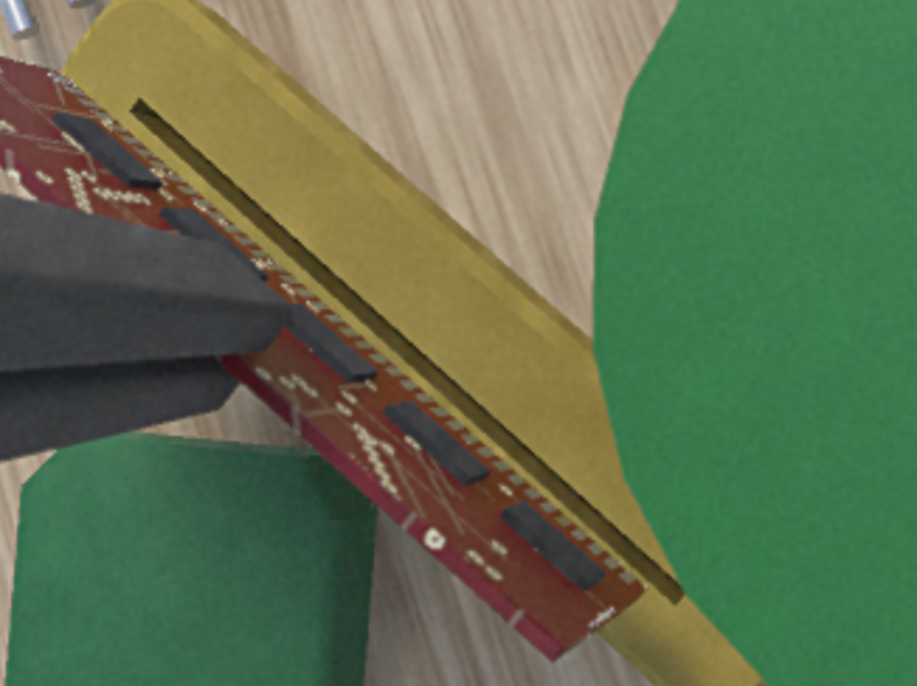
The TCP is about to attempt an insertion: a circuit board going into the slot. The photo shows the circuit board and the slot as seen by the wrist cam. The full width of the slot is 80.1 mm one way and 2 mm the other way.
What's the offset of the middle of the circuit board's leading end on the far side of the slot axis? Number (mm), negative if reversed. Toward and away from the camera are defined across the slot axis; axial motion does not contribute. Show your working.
Leading end at [338, 325], slot at [394, 339]
Gap along the axis ≈ 10.0 mm
Pushed straight in, it lands at [380, 326]
Its miss has a component of 13.8 px further from the camera
Scale that way ≈ 8.9 px/mm
Offset = 13.8 / 8.9 = 1.6 mm
Answer: 1.6
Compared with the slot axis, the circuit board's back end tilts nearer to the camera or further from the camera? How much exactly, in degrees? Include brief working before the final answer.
Leading end at [338, 325]
10 mm back along its center line: [298, 326]
If it were straight, that would be at [292, 325]
The difference has a component of 6.4 px nearer to the camera
At about 9.79 px/mm, that's 6.4 / 9.79 = 0.7 mm
Its back end leans asin(0.7 / 10) = 4° that way, so its leading end points further from the camera
Answer: 4° nearer
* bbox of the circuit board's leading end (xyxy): [64, 82, 634, 587]
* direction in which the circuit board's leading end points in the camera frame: [0.19, 0.03, 0.98]
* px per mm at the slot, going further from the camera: 8.9
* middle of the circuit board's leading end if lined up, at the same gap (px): [353, 339]
